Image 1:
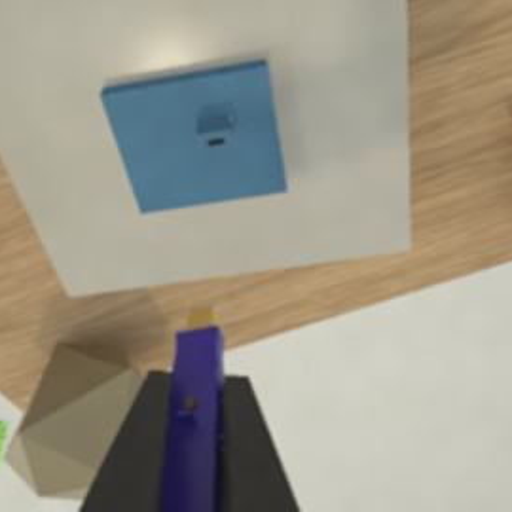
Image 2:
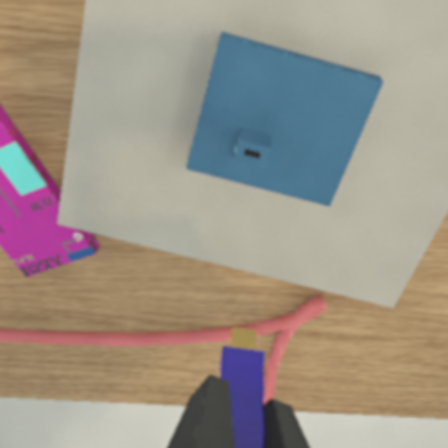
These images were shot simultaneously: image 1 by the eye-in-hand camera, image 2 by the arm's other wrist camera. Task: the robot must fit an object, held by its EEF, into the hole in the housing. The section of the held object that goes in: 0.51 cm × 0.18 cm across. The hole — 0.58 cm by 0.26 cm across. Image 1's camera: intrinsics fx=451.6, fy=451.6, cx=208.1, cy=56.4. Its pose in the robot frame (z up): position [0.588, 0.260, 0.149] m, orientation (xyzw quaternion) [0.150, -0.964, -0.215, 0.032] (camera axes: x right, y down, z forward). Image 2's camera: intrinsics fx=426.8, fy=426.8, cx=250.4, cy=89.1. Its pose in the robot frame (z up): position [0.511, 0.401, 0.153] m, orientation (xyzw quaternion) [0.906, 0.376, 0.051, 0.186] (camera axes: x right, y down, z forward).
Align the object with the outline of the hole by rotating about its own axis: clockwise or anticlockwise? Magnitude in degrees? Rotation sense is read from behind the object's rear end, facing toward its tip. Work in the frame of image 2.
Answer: Hard to tell from this view: probably between 24.0° clockwise and 8.0° anticlockwise. A closer look or another angle would help.
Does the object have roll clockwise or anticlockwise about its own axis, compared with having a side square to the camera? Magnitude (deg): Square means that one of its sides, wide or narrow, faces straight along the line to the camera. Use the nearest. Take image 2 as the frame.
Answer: Hard to tell from this view: probably between 16.0° clockwise and 16.0° anticlockwise. I'd look again from closer, or from another side.
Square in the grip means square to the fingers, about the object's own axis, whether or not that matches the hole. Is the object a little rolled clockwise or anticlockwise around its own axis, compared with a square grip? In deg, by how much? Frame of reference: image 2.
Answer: Hard to tell from this view: probably between 4.0° clockwise and 29.0° anticlockwise. A closer look or another angle would help.
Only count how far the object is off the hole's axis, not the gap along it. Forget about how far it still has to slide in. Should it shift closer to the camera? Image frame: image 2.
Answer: Yes
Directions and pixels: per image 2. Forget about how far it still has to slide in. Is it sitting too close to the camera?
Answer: No
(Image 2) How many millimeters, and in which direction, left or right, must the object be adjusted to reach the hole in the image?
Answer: 1.4 mm, left
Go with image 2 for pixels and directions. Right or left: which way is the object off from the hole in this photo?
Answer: It's off to the right.
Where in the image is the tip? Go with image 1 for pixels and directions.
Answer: (201, 310)
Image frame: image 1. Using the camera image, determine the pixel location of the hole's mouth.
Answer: (215, 142)
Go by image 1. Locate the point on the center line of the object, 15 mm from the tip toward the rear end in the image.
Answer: (197, 392)
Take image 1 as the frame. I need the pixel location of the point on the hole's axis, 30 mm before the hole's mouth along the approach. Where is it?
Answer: (217, 208)
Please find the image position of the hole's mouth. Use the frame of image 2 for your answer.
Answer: (252, 153)
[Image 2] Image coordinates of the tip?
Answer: (243, 331)
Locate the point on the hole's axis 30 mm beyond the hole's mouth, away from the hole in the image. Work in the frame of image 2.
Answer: (247, 209)
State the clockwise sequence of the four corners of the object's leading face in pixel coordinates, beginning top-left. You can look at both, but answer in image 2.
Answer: (232, 326), (256, 329), (254, 335), (230, 332)
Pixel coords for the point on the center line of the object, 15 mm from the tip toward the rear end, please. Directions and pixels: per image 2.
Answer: (239, 408)
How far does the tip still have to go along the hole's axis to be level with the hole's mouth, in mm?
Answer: 62.6 mm
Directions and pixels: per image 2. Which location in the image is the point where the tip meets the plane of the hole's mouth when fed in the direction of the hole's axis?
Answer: (255, 168)
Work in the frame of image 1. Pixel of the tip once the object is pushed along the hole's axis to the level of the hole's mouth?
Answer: (205, 129)
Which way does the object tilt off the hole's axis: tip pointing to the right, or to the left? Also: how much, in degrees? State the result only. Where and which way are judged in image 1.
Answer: 1.6° right
